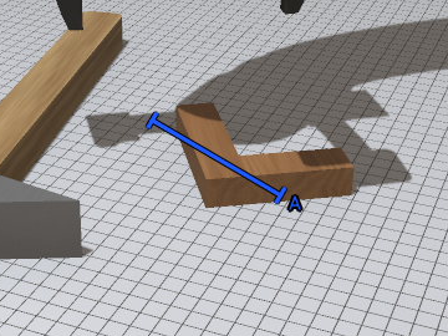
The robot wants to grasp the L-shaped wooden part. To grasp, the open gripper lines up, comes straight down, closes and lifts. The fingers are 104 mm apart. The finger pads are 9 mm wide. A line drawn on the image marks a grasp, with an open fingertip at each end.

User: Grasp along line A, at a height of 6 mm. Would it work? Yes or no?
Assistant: No
